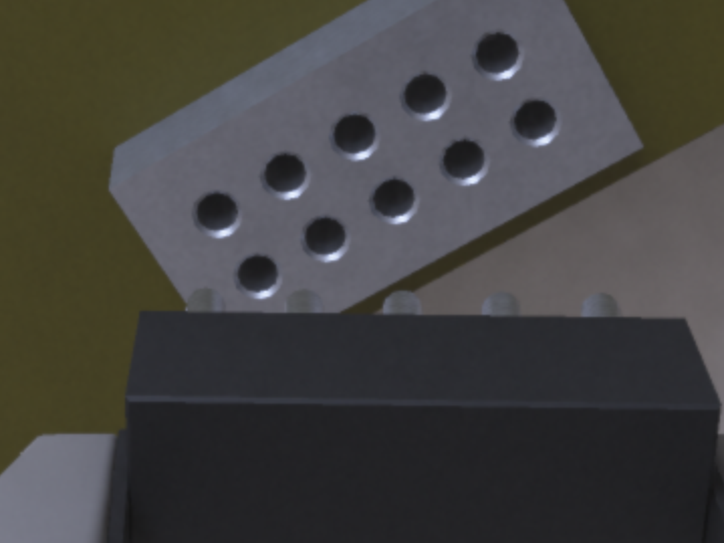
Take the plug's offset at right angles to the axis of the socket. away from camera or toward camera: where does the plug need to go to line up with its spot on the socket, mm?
toward camera, 0.8 mm
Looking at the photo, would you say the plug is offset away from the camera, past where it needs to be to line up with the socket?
Yes
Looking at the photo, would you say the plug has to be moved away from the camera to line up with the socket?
No
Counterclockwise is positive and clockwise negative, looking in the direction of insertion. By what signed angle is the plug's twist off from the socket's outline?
-31°
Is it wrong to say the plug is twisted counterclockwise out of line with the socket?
Yes
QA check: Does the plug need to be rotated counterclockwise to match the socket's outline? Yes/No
Yes
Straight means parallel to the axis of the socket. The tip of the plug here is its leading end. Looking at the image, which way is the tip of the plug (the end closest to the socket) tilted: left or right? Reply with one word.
right
